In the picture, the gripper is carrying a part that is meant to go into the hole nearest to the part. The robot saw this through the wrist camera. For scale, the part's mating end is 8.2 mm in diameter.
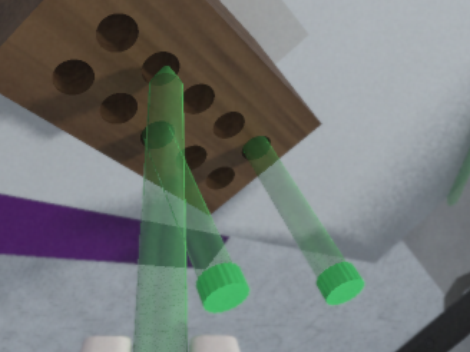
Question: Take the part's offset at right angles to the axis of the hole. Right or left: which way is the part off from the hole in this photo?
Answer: It's off to the right.
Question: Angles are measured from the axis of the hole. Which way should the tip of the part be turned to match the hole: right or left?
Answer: Left
